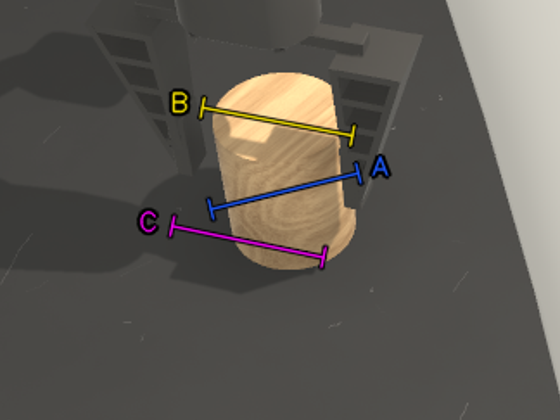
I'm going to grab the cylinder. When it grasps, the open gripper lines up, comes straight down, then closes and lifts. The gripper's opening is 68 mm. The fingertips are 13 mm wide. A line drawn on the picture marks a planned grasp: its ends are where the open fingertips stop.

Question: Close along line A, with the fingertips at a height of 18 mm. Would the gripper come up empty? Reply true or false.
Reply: false
